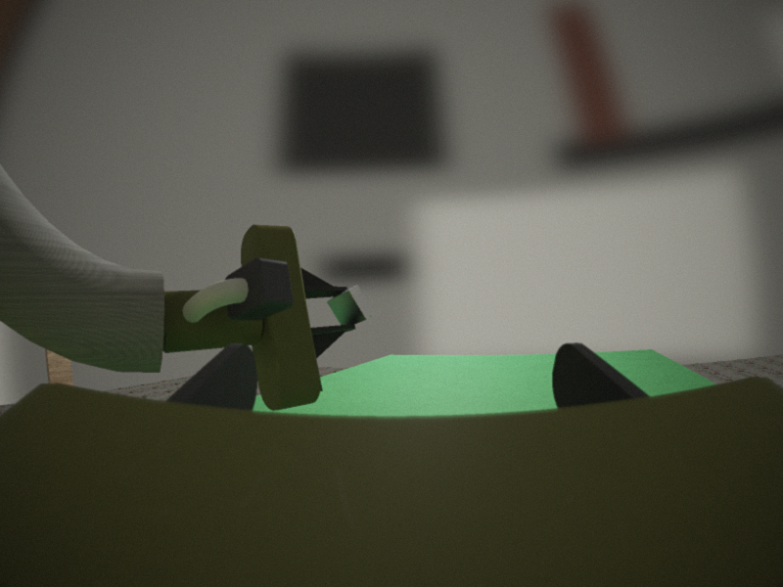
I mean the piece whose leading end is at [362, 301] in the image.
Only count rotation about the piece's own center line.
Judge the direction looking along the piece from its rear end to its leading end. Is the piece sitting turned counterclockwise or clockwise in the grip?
Clockwise
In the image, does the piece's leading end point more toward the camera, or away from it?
Toward
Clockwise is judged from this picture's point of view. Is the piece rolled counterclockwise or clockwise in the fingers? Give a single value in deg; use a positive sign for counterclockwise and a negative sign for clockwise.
26
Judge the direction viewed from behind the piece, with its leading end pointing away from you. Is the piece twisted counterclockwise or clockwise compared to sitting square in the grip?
Clockwise
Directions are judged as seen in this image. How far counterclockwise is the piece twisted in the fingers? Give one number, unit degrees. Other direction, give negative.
26
